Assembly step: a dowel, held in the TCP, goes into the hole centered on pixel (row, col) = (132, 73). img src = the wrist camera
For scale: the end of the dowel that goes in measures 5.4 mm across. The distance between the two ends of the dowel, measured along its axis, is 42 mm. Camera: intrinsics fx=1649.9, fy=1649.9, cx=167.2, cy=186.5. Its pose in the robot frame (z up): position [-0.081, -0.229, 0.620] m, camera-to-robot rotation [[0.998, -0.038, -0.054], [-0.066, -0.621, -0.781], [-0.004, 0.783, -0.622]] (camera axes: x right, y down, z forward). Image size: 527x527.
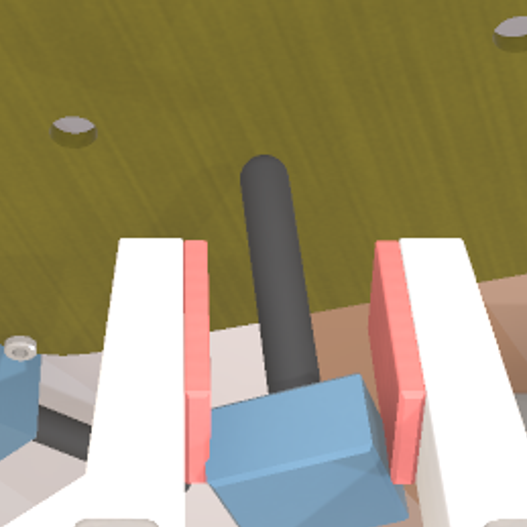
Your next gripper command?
Swing the dowel's rear end 5° left, pivoting on its tip. Shift the dowel 21.2 mm left and 2.3 mm to the far side. Then slide it straight in.

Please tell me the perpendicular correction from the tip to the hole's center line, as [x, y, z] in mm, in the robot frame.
[-21.3, -0.8, 0.0]

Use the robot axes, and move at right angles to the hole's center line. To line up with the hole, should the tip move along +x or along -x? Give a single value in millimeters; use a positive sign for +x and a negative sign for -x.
-21.3

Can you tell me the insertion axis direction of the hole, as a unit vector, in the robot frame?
[0.00, 0.00, -1.00]

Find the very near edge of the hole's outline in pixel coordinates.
(72, 116)

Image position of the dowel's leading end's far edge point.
(261, 167)

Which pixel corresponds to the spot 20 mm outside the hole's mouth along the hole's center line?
(66, 276)

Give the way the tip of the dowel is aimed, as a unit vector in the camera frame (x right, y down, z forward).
[-0.08, -0.78, 0.62]

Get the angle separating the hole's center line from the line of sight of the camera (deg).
50°

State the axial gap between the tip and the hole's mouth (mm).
5.8 mm

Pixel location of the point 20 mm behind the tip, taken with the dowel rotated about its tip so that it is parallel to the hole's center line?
(267, 310)

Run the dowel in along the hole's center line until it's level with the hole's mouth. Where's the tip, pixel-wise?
(260, 120)
